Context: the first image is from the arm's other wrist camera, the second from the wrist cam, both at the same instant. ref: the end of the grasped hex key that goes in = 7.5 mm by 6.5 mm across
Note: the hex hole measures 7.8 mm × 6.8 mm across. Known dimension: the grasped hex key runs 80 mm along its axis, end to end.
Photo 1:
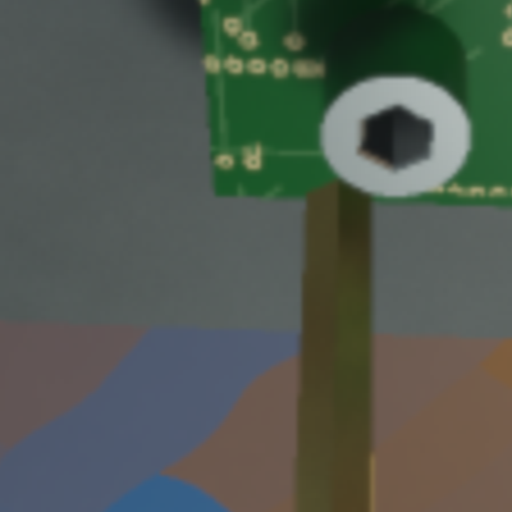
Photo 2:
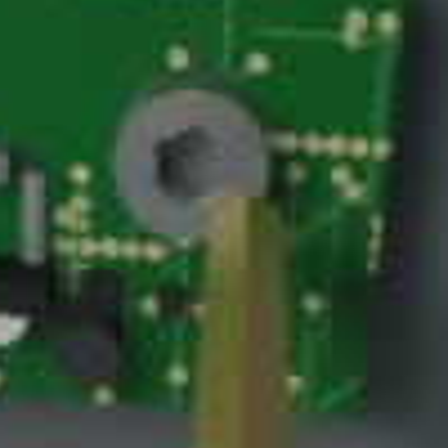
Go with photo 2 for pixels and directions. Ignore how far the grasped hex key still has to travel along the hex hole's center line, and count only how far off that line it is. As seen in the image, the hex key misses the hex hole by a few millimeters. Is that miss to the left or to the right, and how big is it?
To the right, 5.5 mm
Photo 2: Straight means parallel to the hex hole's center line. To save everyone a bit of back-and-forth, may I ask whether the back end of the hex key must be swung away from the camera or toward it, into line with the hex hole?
Toward
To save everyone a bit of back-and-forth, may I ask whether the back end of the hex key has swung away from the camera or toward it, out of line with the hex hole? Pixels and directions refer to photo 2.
Away
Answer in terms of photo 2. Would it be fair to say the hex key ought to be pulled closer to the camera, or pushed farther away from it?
pulled
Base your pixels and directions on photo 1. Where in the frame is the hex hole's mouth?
(395, 138)
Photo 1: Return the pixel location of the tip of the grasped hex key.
(340, 206)
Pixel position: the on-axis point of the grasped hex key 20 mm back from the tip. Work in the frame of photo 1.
(336, 358)
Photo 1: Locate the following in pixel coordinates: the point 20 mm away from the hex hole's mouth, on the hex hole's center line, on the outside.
(394, 288)
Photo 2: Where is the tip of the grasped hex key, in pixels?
(246, 227)
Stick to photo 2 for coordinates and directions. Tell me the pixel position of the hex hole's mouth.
(191, 167)
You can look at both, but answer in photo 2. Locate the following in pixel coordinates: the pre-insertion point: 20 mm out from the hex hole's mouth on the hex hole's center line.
(183, 234)
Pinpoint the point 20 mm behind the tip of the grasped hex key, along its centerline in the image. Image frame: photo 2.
(244, 321)
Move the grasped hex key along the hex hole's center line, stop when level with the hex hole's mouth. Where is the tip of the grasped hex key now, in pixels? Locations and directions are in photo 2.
(246, 189)
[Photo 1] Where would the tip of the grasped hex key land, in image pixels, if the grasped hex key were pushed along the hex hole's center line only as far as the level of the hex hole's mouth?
(342, 122)
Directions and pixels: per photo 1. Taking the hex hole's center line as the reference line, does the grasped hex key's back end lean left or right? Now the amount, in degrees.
0.2° right
